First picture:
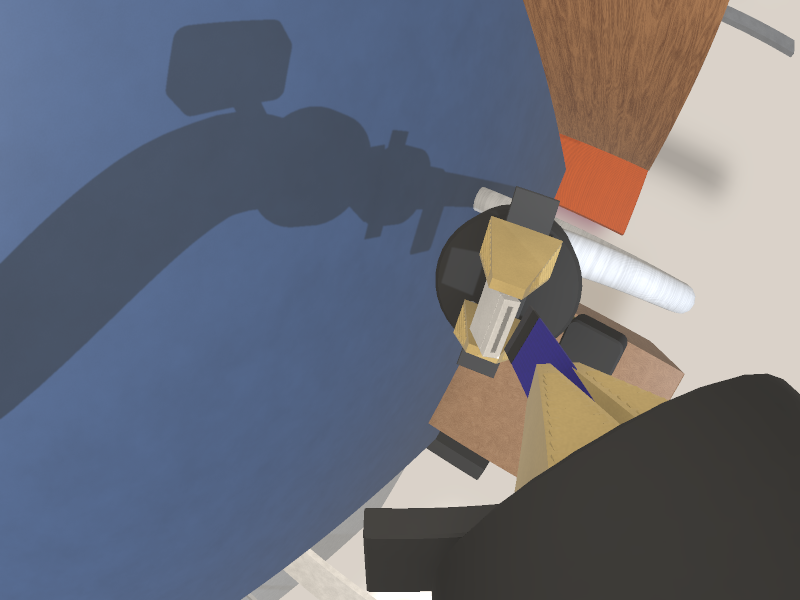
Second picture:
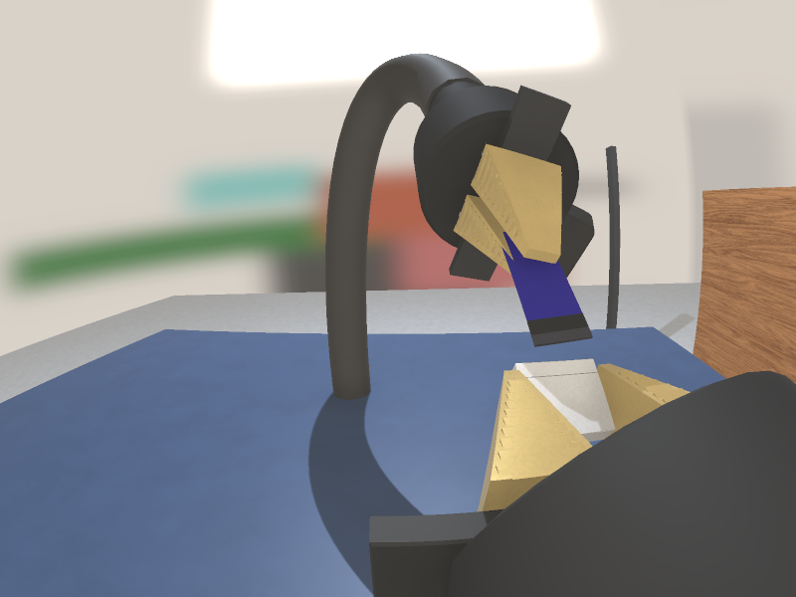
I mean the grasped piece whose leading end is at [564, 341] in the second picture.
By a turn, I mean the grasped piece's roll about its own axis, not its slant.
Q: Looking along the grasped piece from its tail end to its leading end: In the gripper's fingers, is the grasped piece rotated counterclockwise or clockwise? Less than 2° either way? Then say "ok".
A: clockwise
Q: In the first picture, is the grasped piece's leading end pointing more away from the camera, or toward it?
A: away
